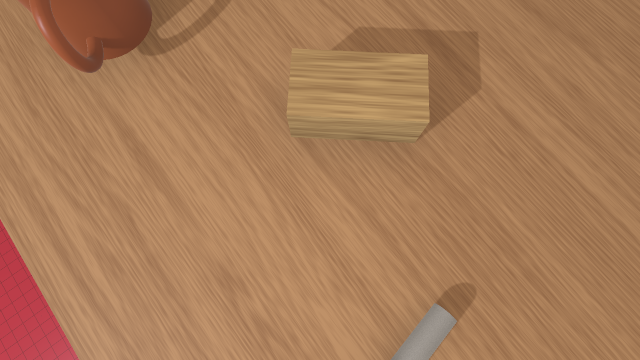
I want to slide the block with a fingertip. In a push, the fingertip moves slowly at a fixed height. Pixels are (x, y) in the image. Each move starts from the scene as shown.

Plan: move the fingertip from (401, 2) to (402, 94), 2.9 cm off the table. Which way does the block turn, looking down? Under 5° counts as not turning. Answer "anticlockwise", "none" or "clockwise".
clockwise

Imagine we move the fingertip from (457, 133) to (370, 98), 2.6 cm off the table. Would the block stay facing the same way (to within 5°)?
Yes.

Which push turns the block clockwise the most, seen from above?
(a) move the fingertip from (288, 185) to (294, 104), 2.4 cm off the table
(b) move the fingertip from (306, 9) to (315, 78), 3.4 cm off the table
(a)

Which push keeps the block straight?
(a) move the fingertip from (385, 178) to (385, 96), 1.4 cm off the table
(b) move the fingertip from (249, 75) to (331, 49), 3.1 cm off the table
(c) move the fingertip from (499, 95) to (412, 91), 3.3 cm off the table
(c)
